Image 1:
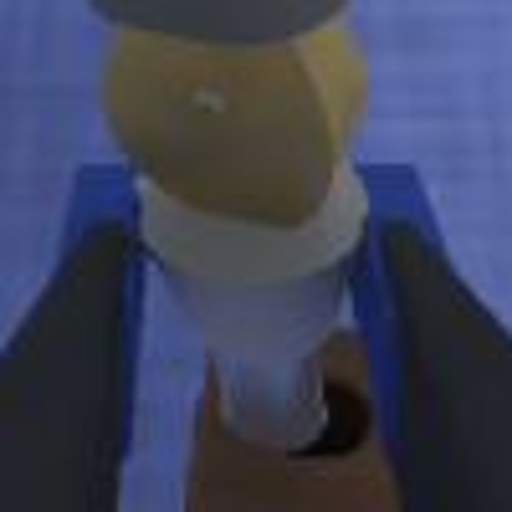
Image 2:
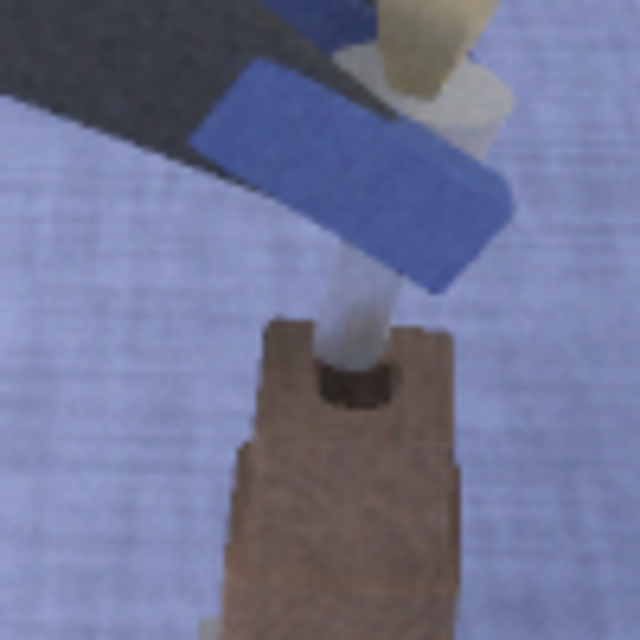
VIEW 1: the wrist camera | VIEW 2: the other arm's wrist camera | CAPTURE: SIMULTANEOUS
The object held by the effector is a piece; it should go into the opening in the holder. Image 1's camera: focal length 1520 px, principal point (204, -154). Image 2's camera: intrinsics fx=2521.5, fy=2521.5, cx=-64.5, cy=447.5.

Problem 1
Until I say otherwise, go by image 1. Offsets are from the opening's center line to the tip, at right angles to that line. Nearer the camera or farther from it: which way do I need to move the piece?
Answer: Farther from it.
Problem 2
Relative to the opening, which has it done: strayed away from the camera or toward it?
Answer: toward
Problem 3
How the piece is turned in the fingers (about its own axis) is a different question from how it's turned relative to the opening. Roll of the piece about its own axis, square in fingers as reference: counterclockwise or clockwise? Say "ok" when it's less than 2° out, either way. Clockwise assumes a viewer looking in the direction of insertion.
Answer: clockwise
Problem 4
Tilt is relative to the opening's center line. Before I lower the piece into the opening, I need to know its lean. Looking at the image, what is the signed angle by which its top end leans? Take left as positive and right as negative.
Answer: 4°
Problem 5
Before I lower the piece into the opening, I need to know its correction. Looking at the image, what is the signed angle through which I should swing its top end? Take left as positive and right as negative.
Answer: -4°
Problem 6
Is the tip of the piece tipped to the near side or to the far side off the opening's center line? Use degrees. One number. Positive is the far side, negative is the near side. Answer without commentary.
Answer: -10
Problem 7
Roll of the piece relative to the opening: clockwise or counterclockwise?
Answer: clockwise
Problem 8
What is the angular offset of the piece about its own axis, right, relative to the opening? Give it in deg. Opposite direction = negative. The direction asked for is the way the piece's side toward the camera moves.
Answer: -14
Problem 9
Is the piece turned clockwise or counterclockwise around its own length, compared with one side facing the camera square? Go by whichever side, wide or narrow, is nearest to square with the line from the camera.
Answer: clockwise
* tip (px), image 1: (274, 417)
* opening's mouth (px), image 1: (315, 414)
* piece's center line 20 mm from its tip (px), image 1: (255, 266)
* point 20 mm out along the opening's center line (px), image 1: (317, 298)
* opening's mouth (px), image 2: (356, 377)
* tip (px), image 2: (347, 349)
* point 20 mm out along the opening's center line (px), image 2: (373, 189)
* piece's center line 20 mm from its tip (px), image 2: (400, 159)
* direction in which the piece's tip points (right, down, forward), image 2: [-0.16, 0.85, 0.50]
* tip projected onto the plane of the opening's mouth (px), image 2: (347, 357)
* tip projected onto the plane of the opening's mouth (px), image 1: (274, 421)
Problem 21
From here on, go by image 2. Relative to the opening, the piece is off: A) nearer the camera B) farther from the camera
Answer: B
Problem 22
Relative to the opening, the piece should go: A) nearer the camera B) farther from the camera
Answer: A
